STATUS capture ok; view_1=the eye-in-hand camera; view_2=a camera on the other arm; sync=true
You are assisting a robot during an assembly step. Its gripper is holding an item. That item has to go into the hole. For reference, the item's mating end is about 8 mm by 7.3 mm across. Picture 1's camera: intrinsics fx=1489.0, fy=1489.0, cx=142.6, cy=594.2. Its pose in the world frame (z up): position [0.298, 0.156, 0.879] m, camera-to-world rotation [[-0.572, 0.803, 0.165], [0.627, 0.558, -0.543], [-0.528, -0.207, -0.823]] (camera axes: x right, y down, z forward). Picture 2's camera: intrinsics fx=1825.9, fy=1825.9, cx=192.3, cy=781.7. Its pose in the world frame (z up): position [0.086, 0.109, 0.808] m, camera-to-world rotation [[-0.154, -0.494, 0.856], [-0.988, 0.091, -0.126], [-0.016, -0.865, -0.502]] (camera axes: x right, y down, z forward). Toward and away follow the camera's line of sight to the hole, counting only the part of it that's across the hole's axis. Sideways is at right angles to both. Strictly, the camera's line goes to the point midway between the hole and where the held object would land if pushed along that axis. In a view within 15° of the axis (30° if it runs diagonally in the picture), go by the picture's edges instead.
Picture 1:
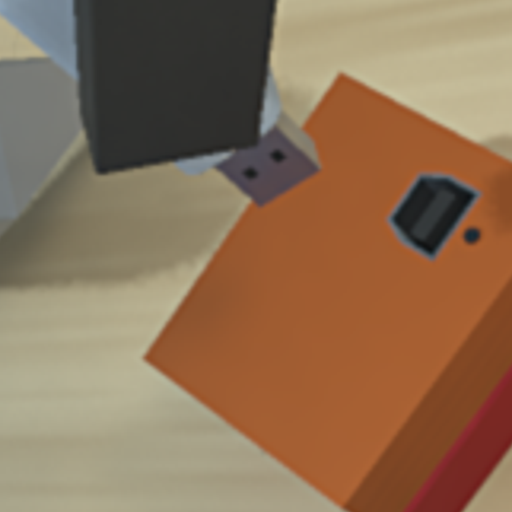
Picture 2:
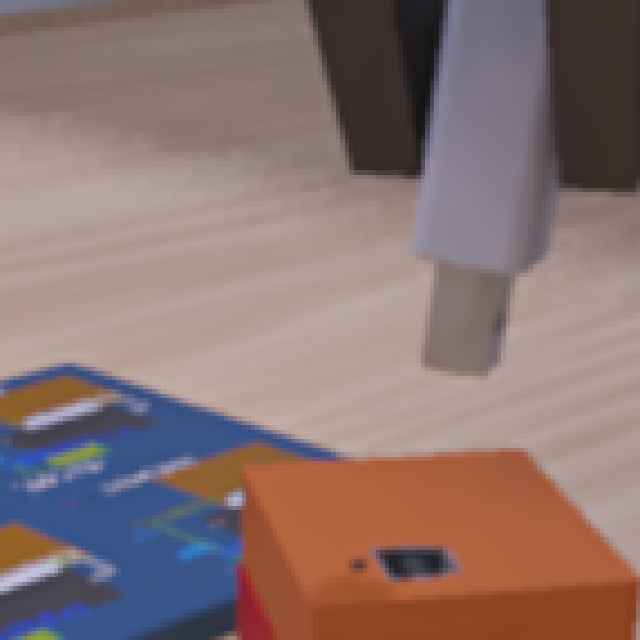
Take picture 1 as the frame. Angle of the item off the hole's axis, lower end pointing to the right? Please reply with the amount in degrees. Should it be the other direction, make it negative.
1
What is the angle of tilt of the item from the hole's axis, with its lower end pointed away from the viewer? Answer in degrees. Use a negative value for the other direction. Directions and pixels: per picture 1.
-6
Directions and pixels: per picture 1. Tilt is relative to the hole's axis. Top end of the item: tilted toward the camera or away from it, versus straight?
Away
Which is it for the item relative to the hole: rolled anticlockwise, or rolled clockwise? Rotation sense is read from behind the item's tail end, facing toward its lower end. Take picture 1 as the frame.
clockwise
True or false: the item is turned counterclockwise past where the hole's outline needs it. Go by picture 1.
False
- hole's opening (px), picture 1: (430, 211)
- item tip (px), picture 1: (284, 165)
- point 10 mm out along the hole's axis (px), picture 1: (397, 174)
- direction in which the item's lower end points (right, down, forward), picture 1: [0.59, 0.27, 0.76]
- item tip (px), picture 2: (461, 365)
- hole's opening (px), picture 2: (416, 562)
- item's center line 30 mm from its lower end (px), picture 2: (509, 82)
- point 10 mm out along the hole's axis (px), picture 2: (421, 479)
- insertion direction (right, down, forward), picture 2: [0.02, 0.86, 0.50]
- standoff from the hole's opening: 20.3 mm
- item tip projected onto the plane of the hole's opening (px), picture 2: (451, 535)
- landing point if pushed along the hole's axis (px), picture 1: (359, 239)
